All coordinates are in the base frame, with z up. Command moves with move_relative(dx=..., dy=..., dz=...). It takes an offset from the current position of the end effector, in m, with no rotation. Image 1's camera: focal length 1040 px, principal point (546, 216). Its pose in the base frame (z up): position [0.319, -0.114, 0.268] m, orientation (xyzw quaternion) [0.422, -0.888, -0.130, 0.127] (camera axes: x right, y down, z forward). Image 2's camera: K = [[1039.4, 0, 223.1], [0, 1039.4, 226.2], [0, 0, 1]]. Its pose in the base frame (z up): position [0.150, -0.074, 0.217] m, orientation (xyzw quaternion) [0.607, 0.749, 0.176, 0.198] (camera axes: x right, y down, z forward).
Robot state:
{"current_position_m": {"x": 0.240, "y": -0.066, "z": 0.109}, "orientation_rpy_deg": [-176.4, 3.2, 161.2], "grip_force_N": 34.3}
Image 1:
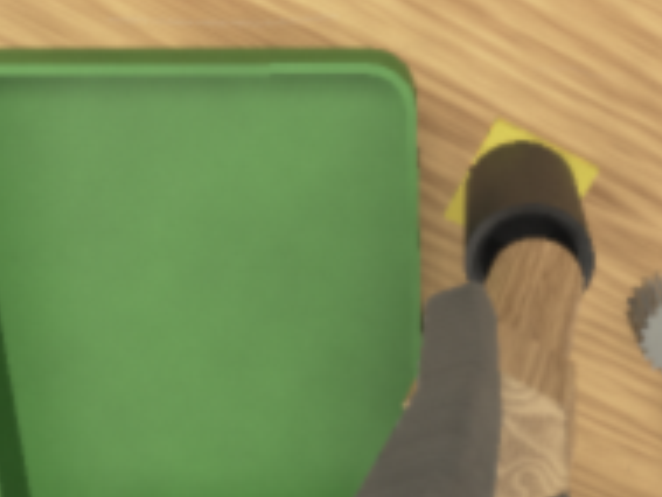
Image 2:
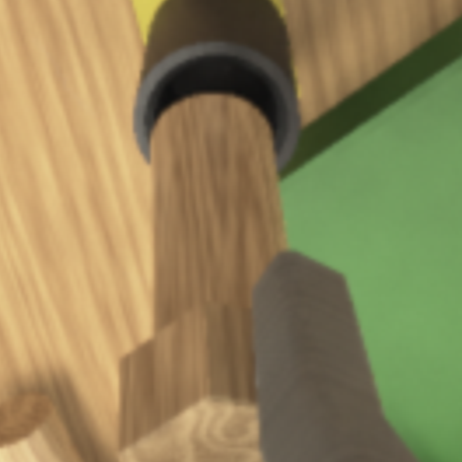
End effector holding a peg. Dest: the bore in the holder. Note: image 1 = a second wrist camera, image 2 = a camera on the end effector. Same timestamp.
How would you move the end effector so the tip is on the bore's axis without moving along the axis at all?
move_relative(dx=0.000, dy=0.001, dz=0.000)
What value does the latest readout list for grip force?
34.3 N
